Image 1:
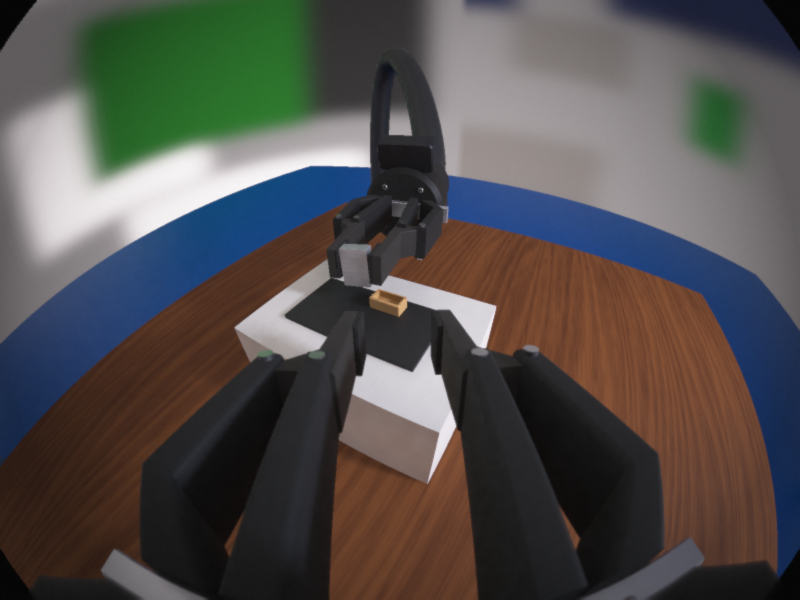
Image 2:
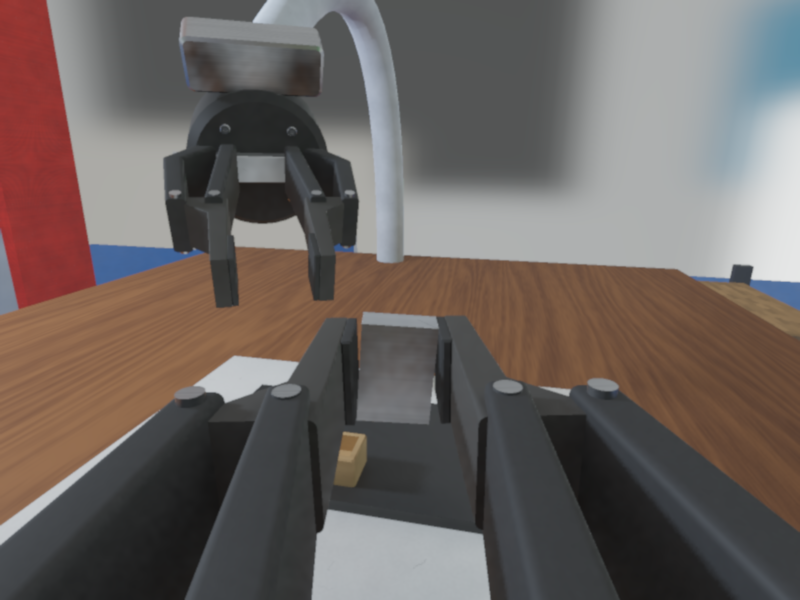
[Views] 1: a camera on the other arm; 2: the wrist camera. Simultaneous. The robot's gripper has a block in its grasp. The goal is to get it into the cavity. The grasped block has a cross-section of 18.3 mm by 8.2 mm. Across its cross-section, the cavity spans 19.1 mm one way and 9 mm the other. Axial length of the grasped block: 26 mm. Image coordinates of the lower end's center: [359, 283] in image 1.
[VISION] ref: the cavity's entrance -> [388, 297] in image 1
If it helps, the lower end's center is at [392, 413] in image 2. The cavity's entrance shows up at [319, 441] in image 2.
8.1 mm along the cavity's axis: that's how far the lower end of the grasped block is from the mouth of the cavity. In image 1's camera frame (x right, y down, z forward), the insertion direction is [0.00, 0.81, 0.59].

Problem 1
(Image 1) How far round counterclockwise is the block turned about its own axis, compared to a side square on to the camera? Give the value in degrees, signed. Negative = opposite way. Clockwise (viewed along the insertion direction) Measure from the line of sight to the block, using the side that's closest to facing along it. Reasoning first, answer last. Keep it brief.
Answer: Across its lower end, its midline runs from [347, 282] to [372, 284]
Square to the camera, that would run from [346, 285] to [373, 281]
So it's rolled about 27° clockwise
Answer: -27

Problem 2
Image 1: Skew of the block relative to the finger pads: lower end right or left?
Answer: right

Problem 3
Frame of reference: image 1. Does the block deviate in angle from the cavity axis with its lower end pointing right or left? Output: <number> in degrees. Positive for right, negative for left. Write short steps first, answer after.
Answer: Lower end at [359, 283]
20 mm back along its center line: [355, 255]
If it were straight, that would be at [357, 256]
The difference has a component of 1.4 px left
At about 1.6 px/mm, that's 1.4 / 1.6 = 0.9 mm
Its upper end leans asin(0.9 / 20) = 3° that way, so its lower end points right
Answer: 3

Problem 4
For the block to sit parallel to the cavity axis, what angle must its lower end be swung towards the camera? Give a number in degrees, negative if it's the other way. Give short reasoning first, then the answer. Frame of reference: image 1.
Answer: If it were straight, the block would be seen about 57° from end-on
It's seen about 60° from end-on
Its upper end leans 60 - 57 = 3° away from the camera, so its lower end points towards the camera
Answer: -3

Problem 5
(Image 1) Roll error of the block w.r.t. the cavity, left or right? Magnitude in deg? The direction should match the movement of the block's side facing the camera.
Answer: 12 degrees right

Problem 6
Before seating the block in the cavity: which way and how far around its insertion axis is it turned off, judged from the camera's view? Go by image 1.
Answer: counterclockwise 12°

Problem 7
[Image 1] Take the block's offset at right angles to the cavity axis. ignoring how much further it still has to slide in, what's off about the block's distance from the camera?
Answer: it's too far

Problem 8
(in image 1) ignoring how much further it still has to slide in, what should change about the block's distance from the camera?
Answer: make it closer
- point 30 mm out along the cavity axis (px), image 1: [386, 256]
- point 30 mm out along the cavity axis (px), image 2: [315, 335]
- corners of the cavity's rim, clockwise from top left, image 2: [293, 428], [359, 436], [349, 456], [278, 446]
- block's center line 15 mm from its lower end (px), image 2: [396, 361]
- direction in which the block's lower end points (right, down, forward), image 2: [-0.07, 0.95, 0.30]
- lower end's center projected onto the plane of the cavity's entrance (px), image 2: [392, 441]
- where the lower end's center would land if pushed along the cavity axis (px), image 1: [360, 293]

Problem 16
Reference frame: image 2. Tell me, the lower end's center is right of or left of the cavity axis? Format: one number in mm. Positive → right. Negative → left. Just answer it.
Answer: 19.2

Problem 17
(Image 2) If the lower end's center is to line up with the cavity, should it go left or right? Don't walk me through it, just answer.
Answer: left
